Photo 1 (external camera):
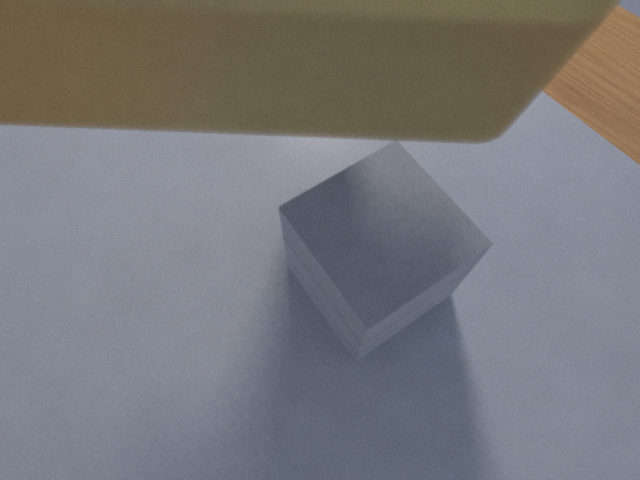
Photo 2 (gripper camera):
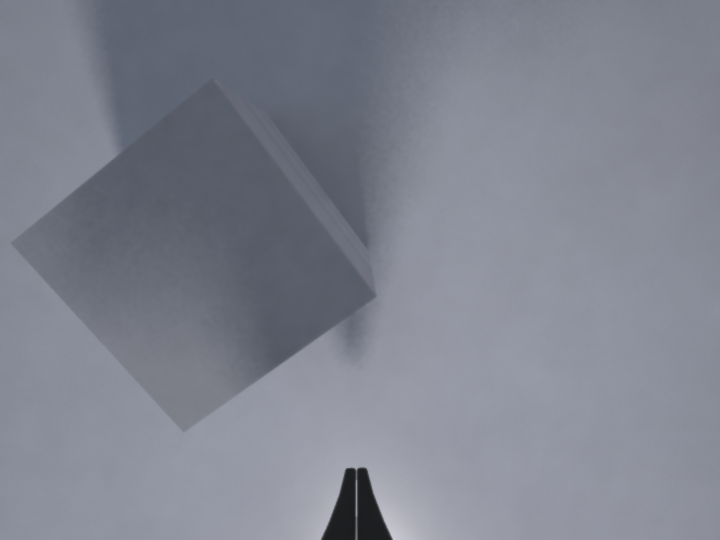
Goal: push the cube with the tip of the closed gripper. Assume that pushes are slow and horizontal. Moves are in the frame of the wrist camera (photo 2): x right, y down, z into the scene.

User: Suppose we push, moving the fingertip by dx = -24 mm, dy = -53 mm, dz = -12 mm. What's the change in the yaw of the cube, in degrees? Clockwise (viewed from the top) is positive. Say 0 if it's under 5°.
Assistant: 0

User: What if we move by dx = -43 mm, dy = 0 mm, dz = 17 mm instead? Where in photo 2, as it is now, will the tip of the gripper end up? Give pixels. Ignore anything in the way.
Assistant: (224, 459)

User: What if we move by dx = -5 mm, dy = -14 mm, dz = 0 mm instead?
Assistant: (340, 433)

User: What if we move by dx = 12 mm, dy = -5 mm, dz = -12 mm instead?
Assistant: (400, 486)

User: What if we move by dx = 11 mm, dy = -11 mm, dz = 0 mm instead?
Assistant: (393, 446)
